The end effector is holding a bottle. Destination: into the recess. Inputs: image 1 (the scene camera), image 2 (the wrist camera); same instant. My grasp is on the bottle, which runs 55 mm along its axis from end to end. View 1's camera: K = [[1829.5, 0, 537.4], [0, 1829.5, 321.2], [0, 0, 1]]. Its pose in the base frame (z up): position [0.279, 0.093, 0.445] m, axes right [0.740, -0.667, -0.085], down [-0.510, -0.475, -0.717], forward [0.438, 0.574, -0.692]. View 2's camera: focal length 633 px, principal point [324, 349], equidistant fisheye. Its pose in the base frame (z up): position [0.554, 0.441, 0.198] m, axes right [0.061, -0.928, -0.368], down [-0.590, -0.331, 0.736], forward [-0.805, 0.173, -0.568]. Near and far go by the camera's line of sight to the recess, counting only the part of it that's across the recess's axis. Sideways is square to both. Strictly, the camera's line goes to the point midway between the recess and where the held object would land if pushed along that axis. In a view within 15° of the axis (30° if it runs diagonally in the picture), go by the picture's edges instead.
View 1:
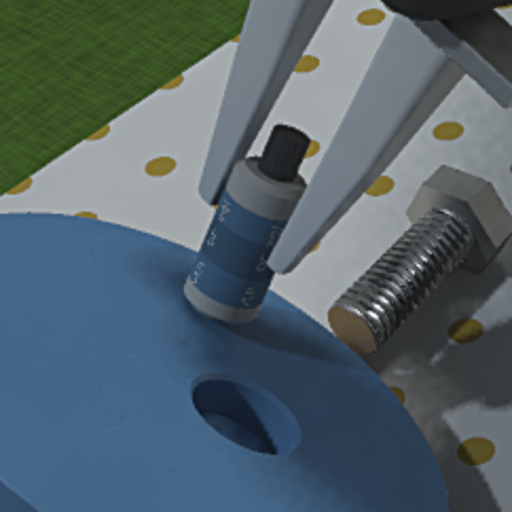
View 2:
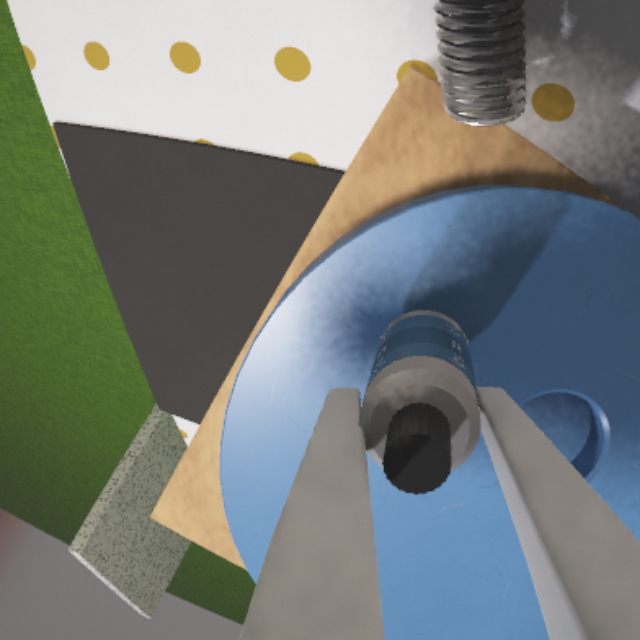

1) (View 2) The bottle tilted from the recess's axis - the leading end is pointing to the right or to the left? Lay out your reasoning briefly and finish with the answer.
Leading end at [424, 351]
50 mm back along its center line: [418, 449]
If it were straight, that would be at [451, 440]
The difference has a component of 33.2 px to the left
At about 6.24 px/mm, that's 33.2 / 6.24 = 5.3 mm
Its rear end leans asin(5.3 / 50) = 6° that way, so its leading end points to the right
Answer: Right
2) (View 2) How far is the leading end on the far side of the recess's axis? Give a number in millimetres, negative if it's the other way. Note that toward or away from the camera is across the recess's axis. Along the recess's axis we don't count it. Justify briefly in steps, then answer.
View 2: leading end at [424, 351], recess at [553, 447]
View 1: leading end at [218, 306], recess at [246, 412]
Let g be the gap along the axis, d the offset away from view 2's camera, and s the offset to the right in view 2
s ≈ -17.2 mm
In view 2 it looks -34.8 mm out along the axis: 0.5 g + 0.86 d + 0.09 s = -34.8
In view 1 it looks 21.1 mm out along the axis: 0.87 g - 0.49 d + 0.06 s = 21.1
Solving: g = 2.8 mm, d = -40.3 mm
Answer: -40.3
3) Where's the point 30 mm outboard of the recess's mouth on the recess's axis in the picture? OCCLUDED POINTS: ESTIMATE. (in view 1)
[300, 324]
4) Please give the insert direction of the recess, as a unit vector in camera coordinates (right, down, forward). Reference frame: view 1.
[-0.52, 0.77, 0.38]
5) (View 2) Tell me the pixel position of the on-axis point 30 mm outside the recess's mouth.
[588, 505]
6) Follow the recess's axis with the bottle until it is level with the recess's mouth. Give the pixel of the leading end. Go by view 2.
[423, 348]
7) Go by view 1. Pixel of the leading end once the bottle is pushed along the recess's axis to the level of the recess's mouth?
[213, 313]
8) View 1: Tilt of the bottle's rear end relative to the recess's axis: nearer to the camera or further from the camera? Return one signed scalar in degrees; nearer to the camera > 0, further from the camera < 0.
-1
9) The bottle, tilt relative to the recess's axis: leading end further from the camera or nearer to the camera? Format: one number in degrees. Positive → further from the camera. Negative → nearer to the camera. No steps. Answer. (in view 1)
-1
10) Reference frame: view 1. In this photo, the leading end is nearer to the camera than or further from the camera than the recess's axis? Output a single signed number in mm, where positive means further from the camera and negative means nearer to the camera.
+38.5
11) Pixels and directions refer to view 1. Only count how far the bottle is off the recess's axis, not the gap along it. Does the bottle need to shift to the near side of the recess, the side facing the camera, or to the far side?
near
